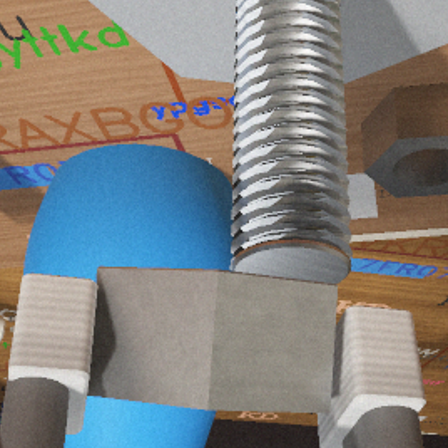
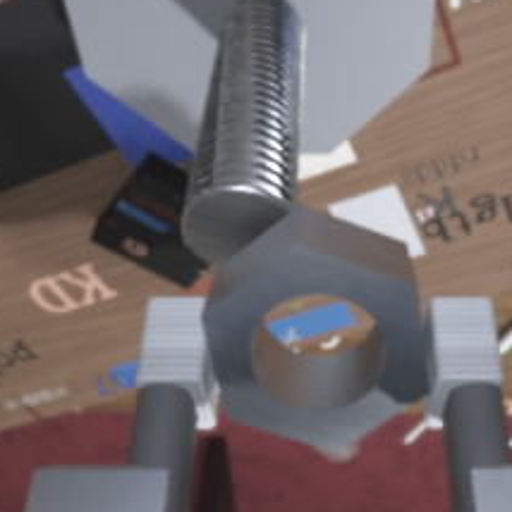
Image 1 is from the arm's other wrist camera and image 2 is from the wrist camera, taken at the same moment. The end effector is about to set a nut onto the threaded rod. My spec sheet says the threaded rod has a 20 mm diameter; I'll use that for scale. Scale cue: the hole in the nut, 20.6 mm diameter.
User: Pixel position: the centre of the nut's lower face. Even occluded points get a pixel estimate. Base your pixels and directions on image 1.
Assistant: [217, 279]
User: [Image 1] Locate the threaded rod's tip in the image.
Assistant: [291, 272]
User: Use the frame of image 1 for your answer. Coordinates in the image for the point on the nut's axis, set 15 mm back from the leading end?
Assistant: [209, 385]
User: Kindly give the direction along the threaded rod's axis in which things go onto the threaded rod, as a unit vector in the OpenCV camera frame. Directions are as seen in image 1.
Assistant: [0.02, -0.91, 0.40]
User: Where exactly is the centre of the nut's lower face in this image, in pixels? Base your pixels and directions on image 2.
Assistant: [319, 304]
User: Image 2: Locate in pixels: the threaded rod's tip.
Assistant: [238, 232]
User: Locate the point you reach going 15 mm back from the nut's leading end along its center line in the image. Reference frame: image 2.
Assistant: [318, 348]
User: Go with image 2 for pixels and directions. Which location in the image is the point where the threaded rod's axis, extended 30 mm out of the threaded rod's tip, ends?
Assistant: [220, 373]
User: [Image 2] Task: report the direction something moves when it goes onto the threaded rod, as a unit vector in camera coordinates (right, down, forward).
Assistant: [0.00, -0.71, 0.71]
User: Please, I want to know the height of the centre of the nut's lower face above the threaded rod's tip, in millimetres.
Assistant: 7.1 mm
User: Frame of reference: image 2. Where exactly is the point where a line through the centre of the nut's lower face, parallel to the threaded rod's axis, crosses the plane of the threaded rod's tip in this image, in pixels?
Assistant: [319, 275]
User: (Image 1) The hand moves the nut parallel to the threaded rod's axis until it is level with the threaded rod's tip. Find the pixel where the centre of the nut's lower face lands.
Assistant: [218, 235]
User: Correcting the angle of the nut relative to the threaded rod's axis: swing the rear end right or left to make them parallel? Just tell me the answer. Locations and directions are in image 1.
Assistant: Right
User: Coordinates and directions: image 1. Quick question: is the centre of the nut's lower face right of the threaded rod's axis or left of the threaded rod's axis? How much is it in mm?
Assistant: Left, 11.1 mm
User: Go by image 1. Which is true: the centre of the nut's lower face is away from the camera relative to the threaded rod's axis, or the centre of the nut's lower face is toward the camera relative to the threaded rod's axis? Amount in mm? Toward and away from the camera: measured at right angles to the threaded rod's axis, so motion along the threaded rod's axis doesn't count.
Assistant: Toward, 12.9 mm
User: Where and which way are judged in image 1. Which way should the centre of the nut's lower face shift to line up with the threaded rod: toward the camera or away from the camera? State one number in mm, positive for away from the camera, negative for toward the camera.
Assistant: +12.9
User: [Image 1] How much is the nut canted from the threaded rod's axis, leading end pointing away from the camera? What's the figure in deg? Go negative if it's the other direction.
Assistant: -19
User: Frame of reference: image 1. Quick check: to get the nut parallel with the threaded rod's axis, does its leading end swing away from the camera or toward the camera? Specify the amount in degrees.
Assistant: Away, 19°
